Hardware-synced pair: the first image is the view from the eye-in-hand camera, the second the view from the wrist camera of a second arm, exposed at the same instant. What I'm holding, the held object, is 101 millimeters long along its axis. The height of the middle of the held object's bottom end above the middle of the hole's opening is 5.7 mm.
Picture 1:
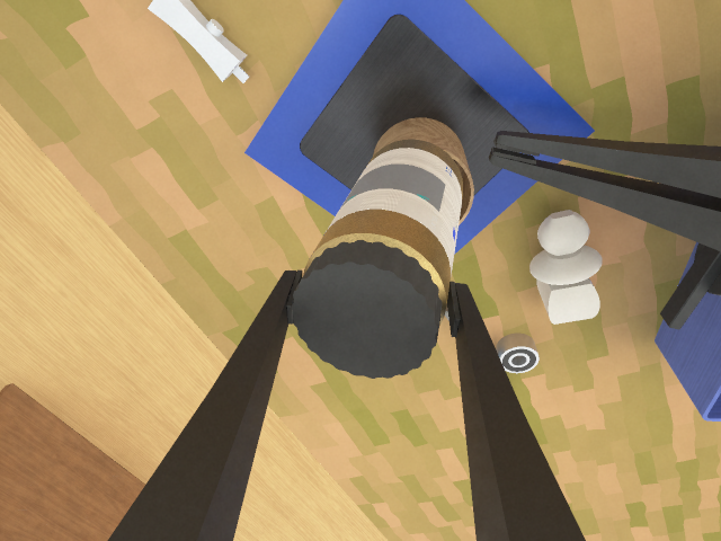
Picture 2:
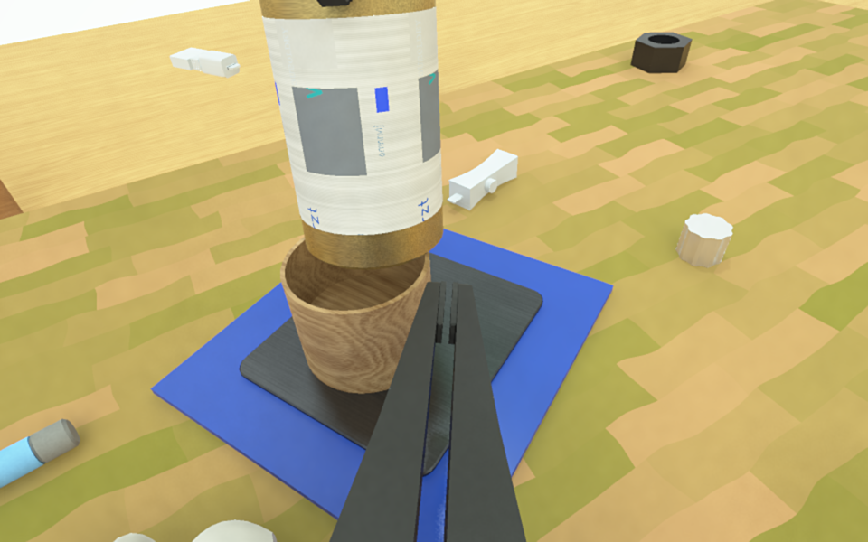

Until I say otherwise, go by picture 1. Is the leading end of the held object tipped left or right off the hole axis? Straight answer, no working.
right

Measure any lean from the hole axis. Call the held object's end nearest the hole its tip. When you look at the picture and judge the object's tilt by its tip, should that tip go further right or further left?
The tip should go further left.

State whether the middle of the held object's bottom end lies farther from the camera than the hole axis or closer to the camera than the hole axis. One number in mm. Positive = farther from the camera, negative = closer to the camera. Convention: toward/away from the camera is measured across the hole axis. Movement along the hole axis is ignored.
-8.4

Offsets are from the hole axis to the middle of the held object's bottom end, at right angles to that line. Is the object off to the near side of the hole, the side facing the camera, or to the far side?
near
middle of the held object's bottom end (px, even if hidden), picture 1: (412, 187)
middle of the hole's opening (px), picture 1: (420, 196)
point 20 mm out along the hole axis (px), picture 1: (421, 216)
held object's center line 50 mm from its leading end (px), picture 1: (393, 239)
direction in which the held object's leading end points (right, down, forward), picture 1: [0.24, -0.56, 0.80]
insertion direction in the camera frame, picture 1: [0.07, -0.59, 0.80]
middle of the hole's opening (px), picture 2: (355, 260)
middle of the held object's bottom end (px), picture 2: (375, 238)
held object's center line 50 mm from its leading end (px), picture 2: (359, 90)
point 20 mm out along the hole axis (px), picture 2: (346, 213)
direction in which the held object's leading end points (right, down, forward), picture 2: [0.04, 0.85, 0.52]
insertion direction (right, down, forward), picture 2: [0.05, 0.75, 0.66]
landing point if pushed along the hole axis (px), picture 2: (377, 250)
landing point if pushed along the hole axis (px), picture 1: (412, 182)
